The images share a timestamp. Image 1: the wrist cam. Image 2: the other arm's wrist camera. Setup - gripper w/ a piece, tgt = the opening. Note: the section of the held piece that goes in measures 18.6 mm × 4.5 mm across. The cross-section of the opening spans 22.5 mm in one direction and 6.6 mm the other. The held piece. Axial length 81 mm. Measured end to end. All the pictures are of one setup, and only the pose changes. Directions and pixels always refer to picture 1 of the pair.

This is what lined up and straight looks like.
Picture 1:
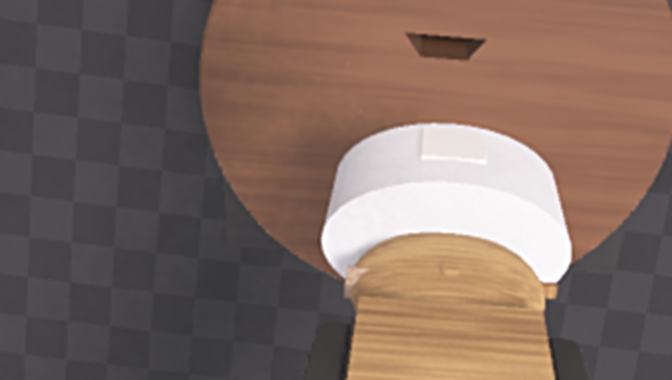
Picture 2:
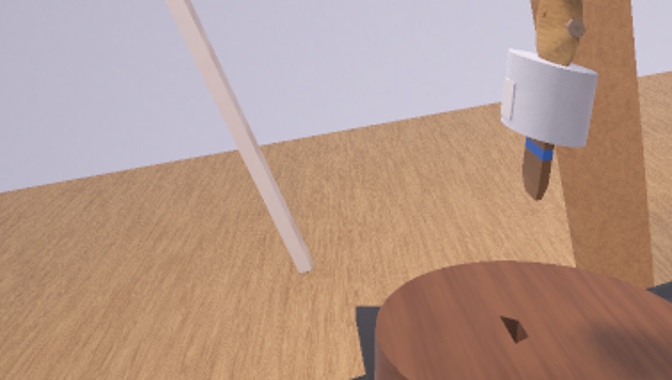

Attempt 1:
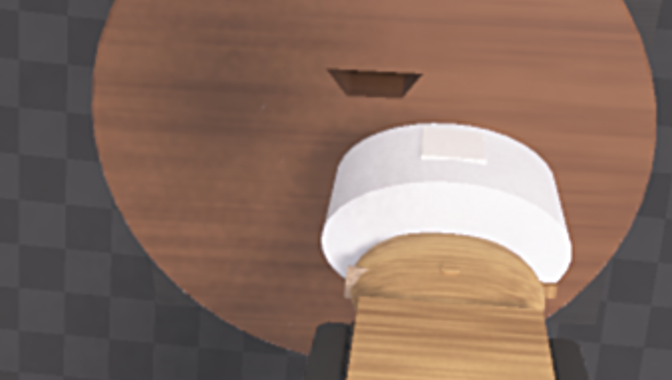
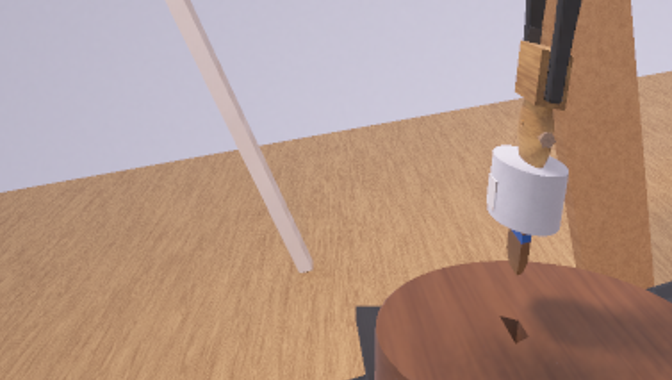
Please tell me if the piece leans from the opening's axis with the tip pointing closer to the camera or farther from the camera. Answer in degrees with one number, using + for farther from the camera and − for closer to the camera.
0
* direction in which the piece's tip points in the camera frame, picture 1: [0.01, -0.51, 0.86]
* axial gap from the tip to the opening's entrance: 18 mm

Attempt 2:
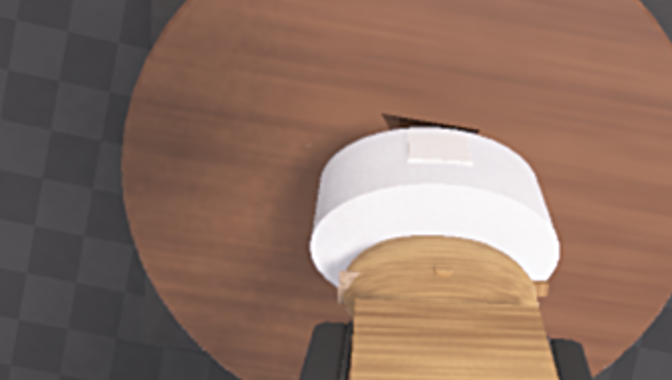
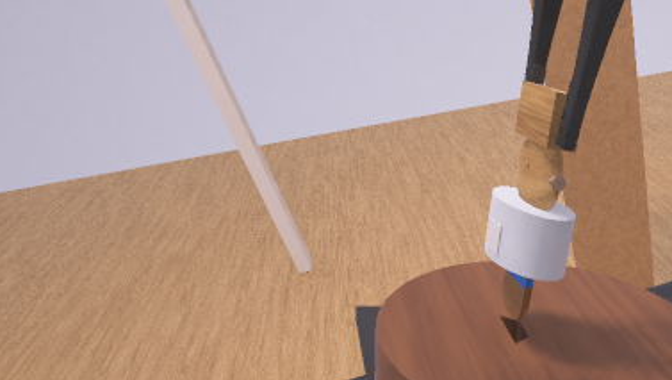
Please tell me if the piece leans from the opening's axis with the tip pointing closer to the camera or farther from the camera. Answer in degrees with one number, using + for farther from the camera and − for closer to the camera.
-3
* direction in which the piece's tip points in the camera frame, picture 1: [-0.05, -0.49, 0.87]
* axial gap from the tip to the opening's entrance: 7 mm

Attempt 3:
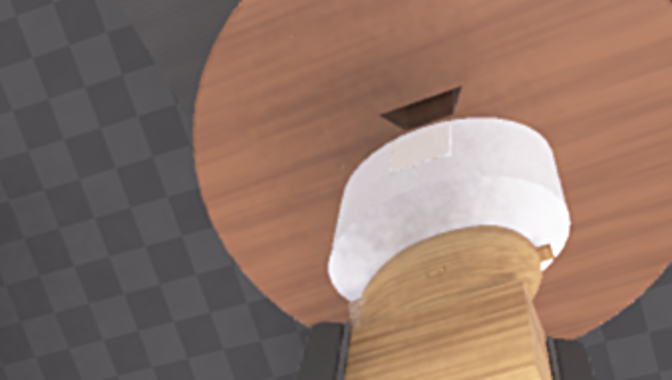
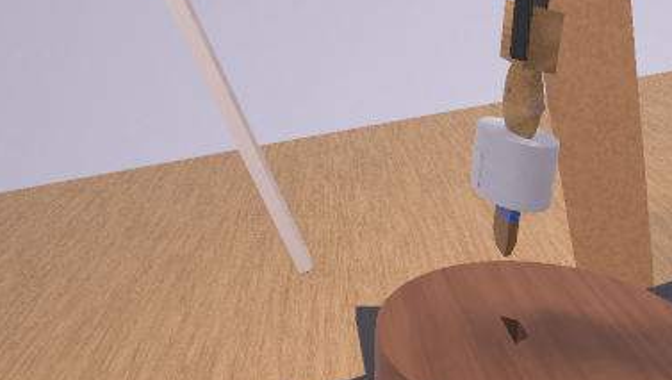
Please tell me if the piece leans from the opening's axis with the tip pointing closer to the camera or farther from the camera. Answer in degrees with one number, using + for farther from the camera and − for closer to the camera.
0
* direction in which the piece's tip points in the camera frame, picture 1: [0.01, -0.51, 0.86]
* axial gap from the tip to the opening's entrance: 29 mm

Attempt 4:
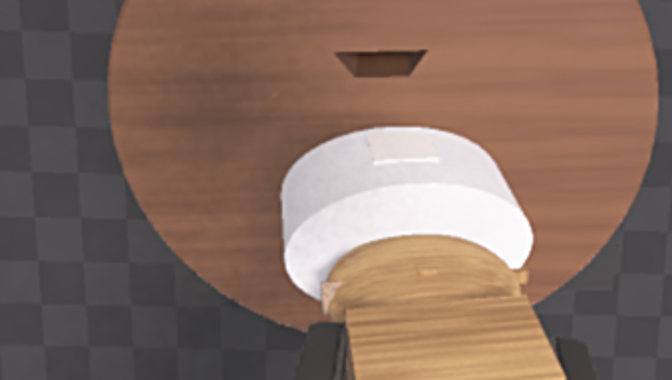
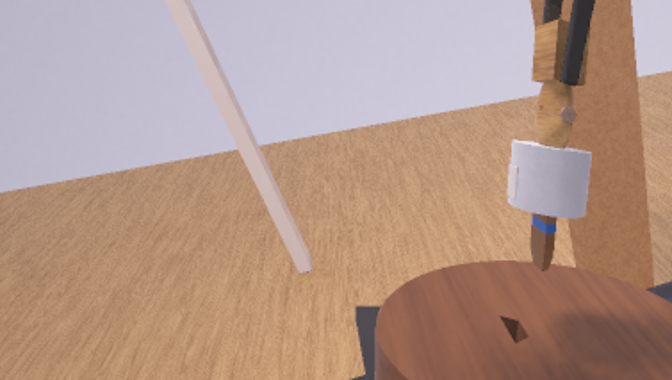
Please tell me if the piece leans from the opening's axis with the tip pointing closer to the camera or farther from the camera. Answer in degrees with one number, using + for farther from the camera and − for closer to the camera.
1
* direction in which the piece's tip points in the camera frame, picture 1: [-0.19, -0.50, 0.85]
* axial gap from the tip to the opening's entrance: 26 mm
